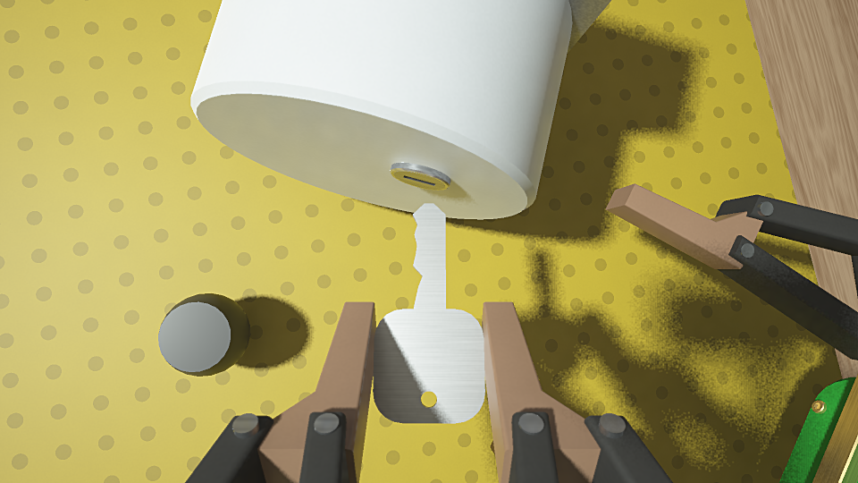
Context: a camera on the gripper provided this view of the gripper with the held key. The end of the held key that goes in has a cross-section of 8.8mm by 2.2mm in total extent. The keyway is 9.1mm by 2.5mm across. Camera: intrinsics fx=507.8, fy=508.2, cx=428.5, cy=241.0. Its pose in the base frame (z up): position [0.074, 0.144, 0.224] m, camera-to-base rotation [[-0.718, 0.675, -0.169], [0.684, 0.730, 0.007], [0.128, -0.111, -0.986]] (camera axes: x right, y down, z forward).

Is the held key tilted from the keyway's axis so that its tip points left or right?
left

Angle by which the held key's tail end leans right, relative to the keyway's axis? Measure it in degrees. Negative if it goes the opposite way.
13.1

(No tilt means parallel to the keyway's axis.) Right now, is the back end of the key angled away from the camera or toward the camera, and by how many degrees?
Toward the camera, 5.9 degrees

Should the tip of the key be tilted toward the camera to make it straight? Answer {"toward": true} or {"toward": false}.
{"toward": true}

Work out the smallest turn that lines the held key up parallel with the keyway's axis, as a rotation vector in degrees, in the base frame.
[-4, 6, -13]

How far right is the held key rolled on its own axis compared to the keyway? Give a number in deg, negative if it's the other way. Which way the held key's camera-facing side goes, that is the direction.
-8.2

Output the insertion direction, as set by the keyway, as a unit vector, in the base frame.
[-0.84, -0.54, 0.00]

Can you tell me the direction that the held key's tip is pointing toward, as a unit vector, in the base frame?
[-0.70, -0.71, -0.12]

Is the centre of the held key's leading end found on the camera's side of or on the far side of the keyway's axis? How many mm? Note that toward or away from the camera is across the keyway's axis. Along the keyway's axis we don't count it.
camera's side, 3 mm

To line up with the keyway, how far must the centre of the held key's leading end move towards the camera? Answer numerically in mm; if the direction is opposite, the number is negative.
-3
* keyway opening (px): (419, 180)
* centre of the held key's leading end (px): (429, 204)
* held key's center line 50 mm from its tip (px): (429, 396)
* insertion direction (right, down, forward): [0.23, -0.96, 0.14]
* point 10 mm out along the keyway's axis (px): (410, 214)
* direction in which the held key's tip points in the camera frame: [0.00, -0.97, 0.23]

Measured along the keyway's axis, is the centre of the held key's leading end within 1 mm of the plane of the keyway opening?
no
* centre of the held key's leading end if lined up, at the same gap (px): (413, 203)
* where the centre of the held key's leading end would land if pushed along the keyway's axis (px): (434, 181)
